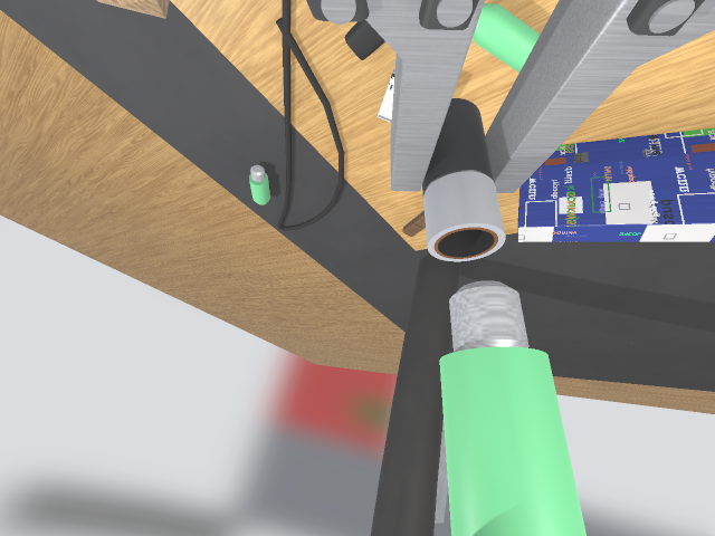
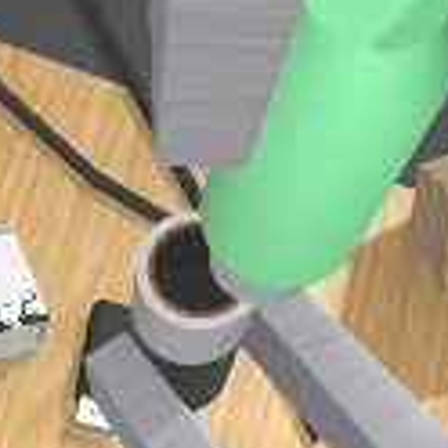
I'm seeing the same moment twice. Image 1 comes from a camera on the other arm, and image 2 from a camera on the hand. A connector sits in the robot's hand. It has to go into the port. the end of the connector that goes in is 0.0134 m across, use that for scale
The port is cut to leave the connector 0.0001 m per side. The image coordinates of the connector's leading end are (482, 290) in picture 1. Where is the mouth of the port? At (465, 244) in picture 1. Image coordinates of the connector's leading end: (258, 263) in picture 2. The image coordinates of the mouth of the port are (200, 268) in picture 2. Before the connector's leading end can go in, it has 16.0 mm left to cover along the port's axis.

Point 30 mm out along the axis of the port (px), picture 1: (483, 368)
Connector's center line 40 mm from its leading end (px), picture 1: (515, 533)
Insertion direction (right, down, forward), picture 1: [0.00, -0.90, 0.43]
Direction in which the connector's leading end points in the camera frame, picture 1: [0.03, -0.89, 0.45]
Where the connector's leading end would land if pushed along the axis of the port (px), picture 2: (241, 311)
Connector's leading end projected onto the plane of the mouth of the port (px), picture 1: (471, 224)

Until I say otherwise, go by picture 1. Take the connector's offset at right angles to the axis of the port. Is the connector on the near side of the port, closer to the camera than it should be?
Yes

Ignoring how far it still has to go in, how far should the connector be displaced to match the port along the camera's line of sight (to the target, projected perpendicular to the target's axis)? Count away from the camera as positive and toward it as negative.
+8 mm

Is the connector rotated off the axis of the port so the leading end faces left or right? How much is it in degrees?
Right, 1°

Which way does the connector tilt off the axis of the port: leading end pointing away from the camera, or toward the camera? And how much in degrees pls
Away, 1°

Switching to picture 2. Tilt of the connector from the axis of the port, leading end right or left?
Left

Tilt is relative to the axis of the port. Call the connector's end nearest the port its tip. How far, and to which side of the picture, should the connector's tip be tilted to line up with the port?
2° to the right
